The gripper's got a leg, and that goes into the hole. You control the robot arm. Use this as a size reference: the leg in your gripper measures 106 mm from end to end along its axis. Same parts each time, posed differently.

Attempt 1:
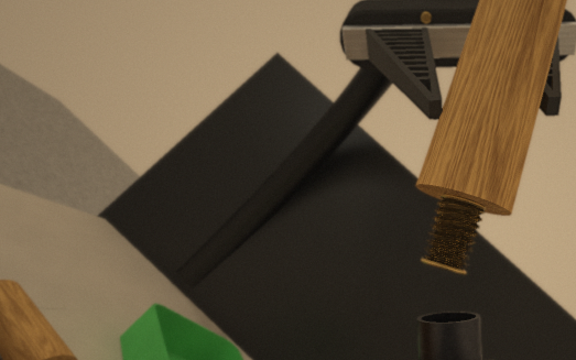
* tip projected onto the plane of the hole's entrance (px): [445, 311]

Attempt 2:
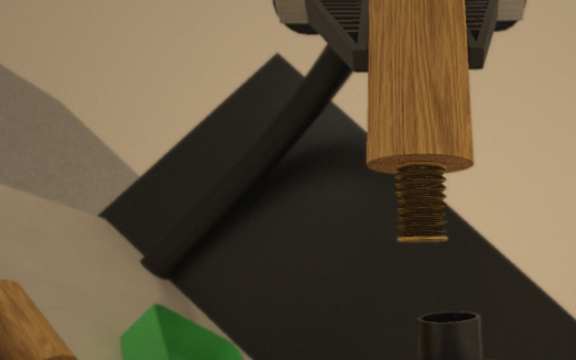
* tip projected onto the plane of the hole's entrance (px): [426, 316]

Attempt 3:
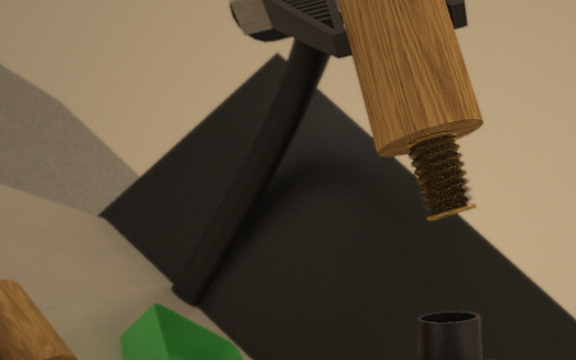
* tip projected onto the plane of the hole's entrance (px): [457, 316]

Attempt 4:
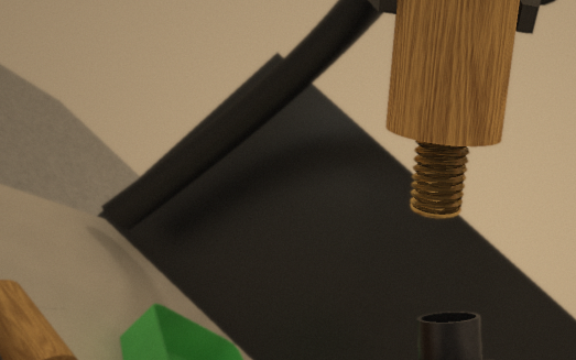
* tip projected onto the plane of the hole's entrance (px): [440, 316]

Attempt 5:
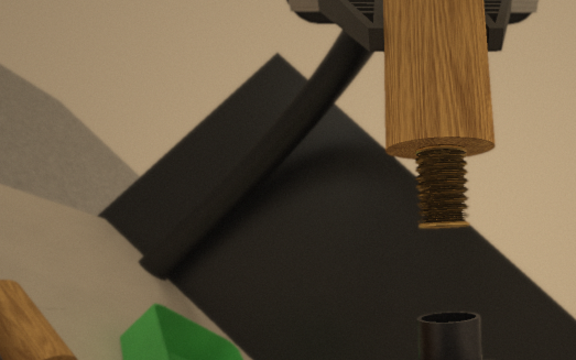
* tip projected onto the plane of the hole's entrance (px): [448, 317]

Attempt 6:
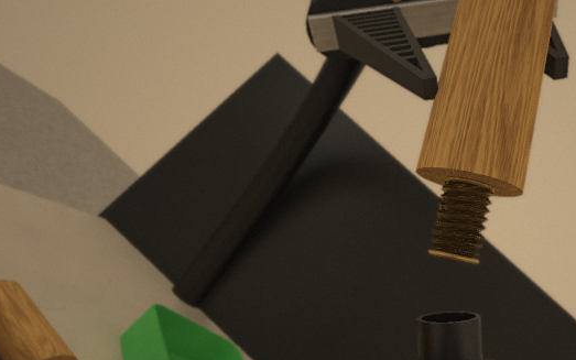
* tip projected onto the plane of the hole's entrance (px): [455, 317]

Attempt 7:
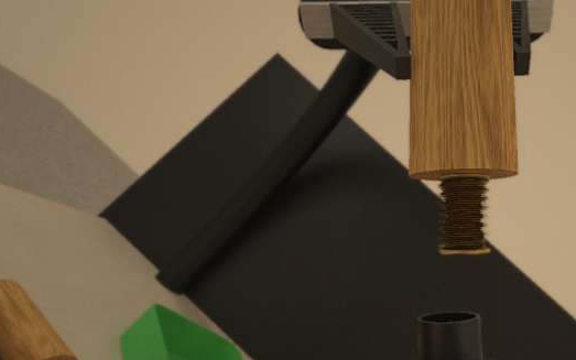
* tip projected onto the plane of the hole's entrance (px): [467, 315]
